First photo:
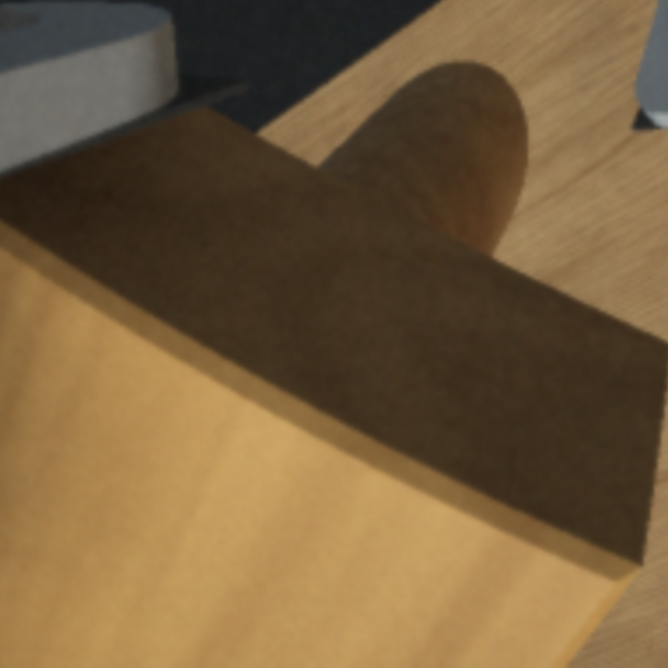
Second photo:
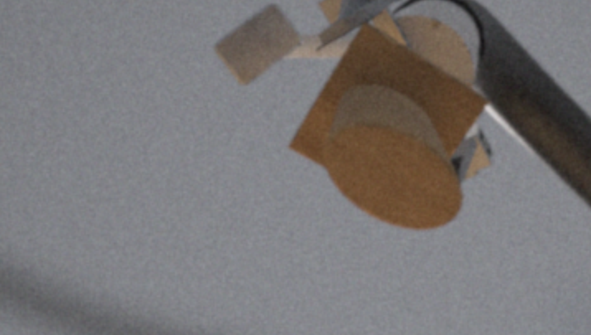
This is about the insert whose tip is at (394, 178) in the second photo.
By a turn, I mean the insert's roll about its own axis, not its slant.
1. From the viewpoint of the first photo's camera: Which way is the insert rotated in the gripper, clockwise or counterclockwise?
Clockwise
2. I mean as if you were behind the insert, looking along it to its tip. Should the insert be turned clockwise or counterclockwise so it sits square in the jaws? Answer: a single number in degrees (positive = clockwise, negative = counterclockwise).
-28
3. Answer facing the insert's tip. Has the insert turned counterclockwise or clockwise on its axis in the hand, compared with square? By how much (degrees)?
Counterclockwise, 28 degrees
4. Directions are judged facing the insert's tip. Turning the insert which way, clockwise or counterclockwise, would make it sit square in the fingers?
Clockwise
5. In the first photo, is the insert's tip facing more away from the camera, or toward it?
Away
